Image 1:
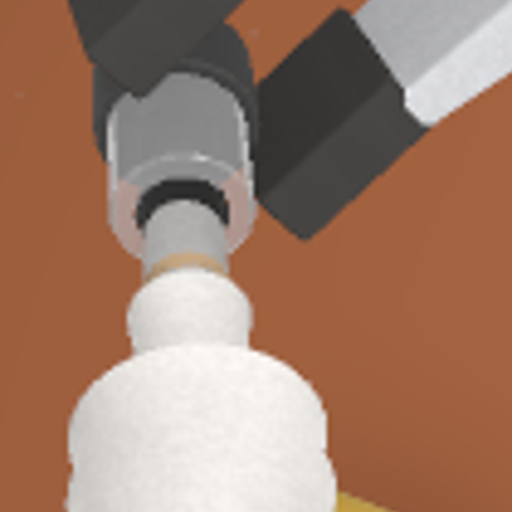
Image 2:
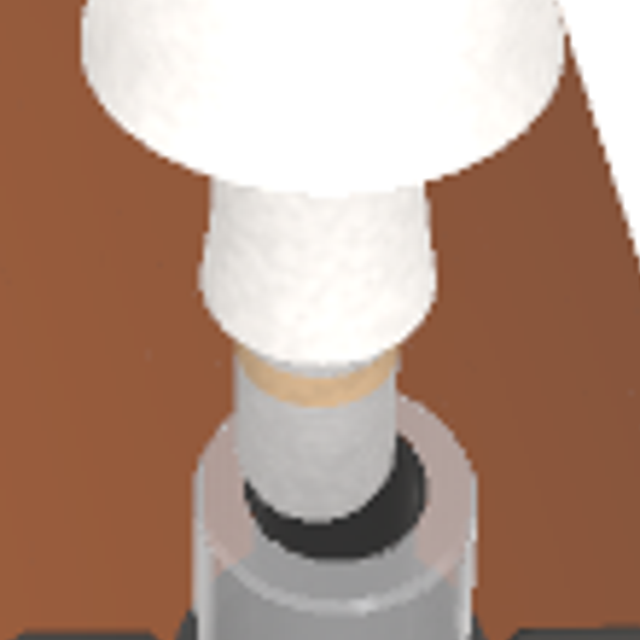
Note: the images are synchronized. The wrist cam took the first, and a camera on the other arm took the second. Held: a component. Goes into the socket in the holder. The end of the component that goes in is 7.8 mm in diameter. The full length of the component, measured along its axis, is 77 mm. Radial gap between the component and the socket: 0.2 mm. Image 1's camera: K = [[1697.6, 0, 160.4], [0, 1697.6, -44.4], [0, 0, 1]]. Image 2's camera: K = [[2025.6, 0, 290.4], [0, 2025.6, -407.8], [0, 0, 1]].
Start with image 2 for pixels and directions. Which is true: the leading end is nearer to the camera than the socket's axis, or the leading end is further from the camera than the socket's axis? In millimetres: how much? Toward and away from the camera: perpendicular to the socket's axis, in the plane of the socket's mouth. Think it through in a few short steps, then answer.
Image 2: leading end at [315, 464], socket at [335, 484]
Image 1: leading end at [183, 227], socket at [182, 214]
Let g be the gap along the axis, d the offset away from image 2's camera, and s the offset to the right in image 2
s ≈ -1.0 mm
In image 2 it looks 0.8 mm out along the axis: 0.66 g + 0.75 d + 0.01 s = 0.8
In image 1 it looks 0.0 mm across the axis (right is positive): -0.8 d - 0.6 s = 0.0
Solving: g = 0.4 mm, d = 0.7 mm
So: further, 0.7 mm
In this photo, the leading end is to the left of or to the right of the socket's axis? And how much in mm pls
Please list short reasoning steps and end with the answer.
Leading end at [315, 464], socket at [335, 484]
Gap along the axis ≈ 0.3 mm
Pushed straight in, it lands at [315, 469]
Its miss has a component of 20.9 px to the left
Scale that way ≈ 20.08 px/mm
Offset = 20.9 / 20.08 = 1.0 mm
So: left, 1.0 mm
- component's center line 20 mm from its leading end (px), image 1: [193, 379]
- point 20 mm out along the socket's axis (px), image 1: [193, 365]
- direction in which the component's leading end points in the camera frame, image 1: [-0.03, -0.51, 0.86]
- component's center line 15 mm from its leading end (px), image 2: [318, 233]
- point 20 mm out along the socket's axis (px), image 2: [342, 167]
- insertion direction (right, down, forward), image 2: [-0.01, 0.91, 0.42]
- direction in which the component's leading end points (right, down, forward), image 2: [-0.01, 0.91, 0.42]
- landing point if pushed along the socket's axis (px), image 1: [183, 225]
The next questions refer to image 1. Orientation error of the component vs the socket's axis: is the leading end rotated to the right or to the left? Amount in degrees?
0°
